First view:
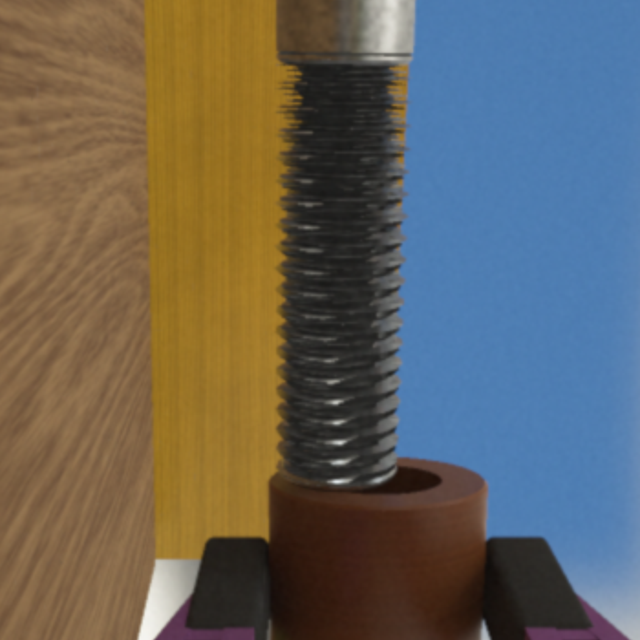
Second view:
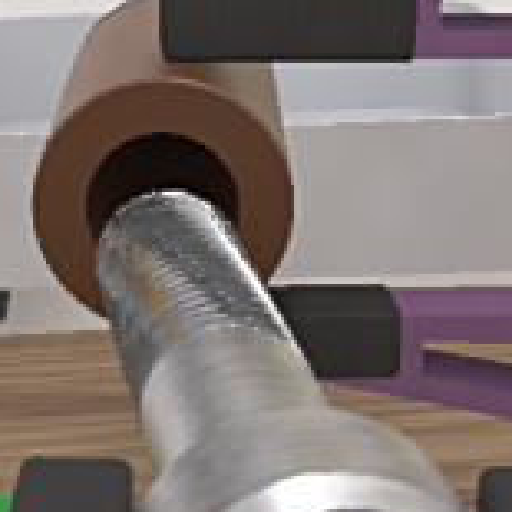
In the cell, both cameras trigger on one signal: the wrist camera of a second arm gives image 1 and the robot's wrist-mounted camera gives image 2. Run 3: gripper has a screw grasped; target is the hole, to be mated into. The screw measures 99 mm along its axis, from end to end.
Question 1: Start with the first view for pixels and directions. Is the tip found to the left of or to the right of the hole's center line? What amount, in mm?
5.3 mm left
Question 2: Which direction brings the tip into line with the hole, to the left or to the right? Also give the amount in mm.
5.3 mm right
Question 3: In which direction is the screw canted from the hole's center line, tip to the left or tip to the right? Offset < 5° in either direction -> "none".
none
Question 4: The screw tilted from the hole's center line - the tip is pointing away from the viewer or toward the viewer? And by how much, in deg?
7° away
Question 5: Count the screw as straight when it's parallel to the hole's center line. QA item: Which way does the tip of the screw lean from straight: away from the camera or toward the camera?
The tip leans 7° away from the camera.
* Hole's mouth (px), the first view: [377, 478]
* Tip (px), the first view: [336, 471]
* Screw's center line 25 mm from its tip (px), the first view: [340, 278]
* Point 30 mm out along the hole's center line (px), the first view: [381, 243]
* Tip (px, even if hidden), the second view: [166, 258]
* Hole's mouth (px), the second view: [162, 208]
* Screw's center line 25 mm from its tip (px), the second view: [194, 325]
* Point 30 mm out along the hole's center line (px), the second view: [155, 287]
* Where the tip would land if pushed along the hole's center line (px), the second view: [166, 256]
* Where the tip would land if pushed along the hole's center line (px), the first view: [336, 479]
